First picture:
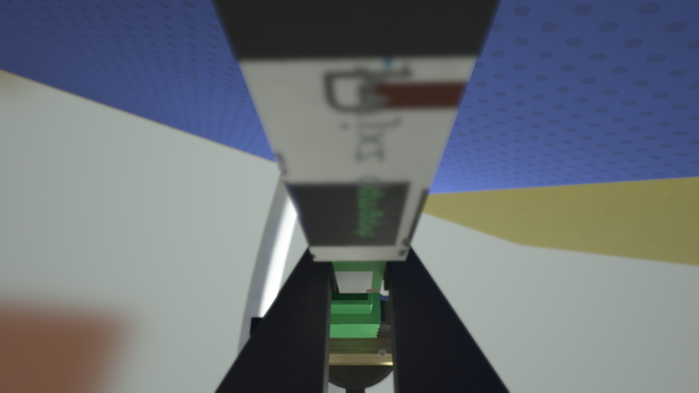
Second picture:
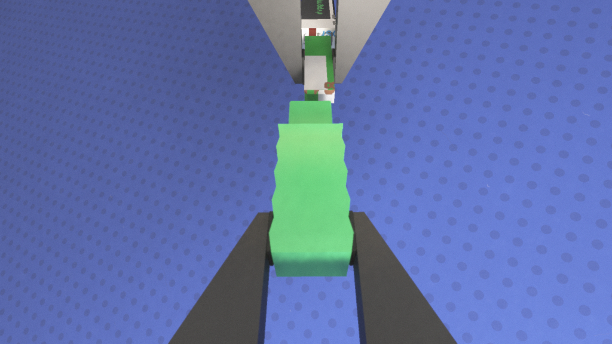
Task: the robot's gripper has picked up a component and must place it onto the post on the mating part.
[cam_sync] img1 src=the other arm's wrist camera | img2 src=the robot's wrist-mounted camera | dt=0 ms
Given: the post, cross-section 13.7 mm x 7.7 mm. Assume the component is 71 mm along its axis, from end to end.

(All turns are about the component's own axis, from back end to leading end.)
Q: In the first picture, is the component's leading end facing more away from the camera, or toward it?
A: Toward
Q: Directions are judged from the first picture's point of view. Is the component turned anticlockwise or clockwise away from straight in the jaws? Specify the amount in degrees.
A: 0 degrees
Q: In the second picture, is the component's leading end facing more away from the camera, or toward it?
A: Away
